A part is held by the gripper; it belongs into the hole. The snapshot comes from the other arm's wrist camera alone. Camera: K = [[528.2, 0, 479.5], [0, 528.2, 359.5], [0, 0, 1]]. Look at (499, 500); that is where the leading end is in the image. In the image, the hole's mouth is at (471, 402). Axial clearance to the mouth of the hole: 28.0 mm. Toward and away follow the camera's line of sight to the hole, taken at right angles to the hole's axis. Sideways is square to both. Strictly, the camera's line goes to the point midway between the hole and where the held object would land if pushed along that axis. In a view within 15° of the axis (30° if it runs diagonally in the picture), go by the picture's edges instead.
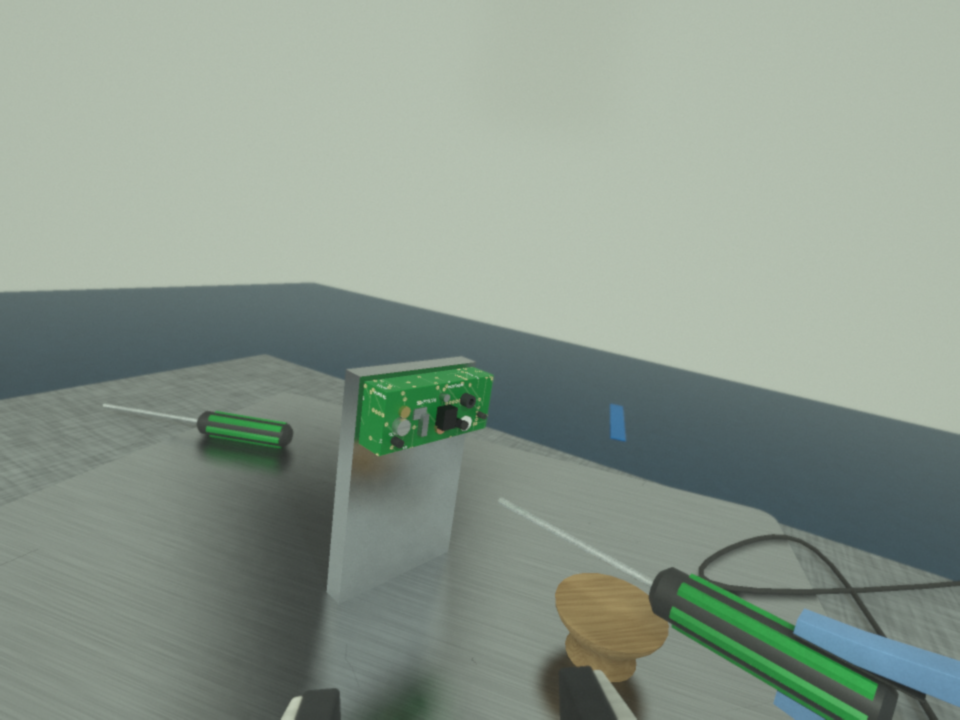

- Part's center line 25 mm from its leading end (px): (541, 522)
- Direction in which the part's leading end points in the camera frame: [-0.71, -0.23, 0.66]
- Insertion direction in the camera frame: [-0.72, -0.27, 0.64]
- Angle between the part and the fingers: 0°
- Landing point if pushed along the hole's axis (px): (458, 476)
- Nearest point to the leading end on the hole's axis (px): (514, 421)
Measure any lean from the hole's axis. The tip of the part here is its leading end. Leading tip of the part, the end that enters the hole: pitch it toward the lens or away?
Toward the lens
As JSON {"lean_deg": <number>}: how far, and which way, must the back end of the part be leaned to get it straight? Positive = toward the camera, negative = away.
{"lean_deg": -2}
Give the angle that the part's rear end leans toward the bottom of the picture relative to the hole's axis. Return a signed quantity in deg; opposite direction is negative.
-1
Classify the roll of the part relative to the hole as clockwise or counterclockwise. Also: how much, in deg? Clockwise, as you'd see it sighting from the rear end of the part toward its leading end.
Can't tell exactly from this view: probably between 52° clockwise and 6° counterclockwise. A closer look or another angle would help.
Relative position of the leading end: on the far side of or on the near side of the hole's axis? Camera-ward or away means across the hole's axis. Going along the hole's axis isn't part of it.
Far side
